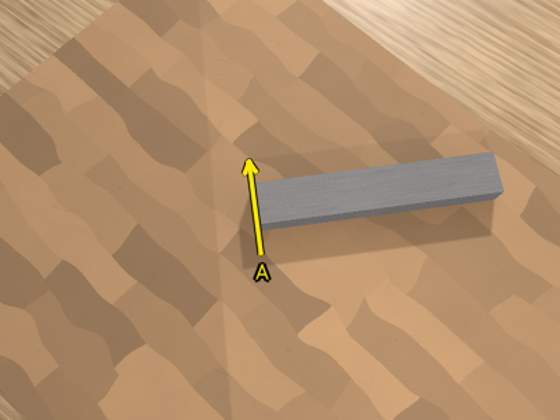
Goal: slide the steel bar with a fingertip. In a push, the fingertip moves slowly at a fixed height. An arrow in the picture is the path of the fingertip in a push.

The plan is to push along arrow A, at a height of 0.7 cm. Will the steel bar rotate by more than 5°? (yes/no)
yes
